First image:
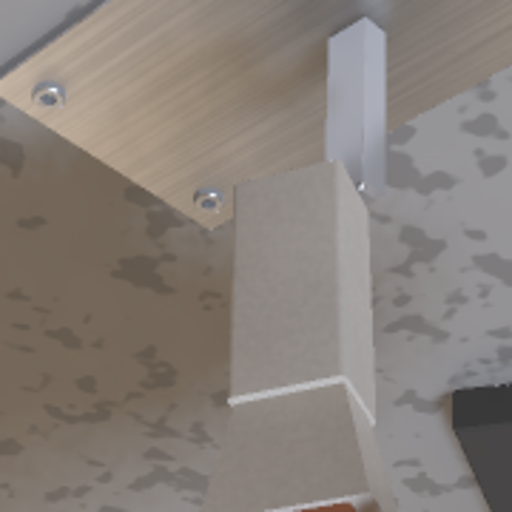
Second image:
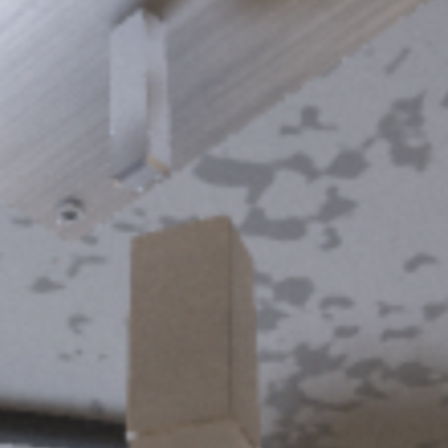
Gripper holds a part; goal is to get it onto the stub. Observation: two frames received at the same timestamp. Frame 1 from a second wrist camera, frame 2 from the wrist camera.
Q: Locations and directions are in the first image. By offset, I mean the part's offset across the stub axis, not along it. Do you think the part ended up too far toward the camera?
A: Yes

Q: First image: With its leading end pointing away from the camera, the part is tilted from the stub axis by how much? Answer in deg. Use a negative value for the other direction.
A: 1

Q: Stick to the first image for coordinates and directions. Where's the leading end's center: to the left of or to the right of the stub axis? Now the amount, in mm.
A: 5.3 mm left

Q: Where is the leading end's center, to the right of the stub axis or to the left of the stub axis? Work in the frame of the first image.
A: left

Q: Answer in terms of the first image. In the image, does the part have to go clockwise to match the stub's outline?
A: No.
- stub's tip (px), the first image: (353, 203)
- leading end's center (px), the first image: (301, 197)
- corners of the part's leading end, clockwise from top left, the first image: (231, 182), (339, 155), (369, 211), (266, 235)
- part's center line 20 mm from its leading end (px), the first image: (302, 367)
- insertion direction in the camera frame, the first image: [0.03, -0.82, 0.56]
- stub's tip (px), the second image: (141, 178)
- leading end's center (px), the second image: (193, 248)
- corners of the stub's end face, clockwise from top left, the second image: (112, 182), (148, 158), (170, 173), (134, 197)
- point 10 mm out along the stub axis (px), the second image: (143, 250)
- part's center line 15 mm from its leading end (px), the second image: (193, 363)
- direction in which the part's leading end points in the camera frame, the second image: [-0.01, -0.81, 0.58]
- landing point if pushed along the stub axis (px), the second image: (191, 217)
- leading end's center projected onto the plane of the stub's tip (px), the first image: (303, 161)
